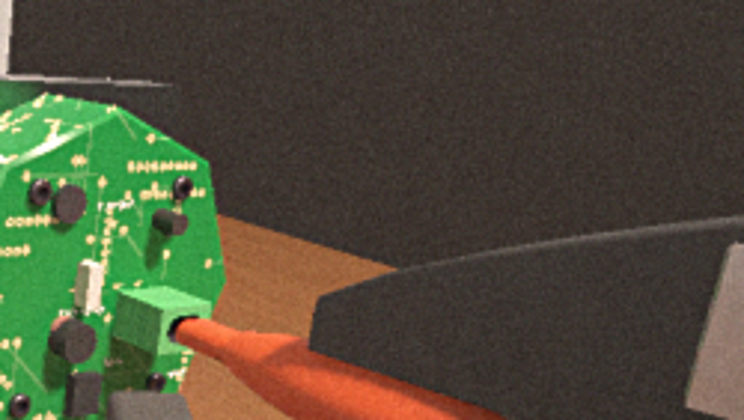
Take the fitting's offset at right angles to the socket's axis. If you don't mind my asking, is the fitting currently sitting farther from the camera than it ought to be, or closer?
closer
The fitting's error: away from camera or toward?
Toward the camera.
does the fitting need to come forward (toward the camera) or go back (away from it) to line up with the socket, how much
back, 6.0 mm
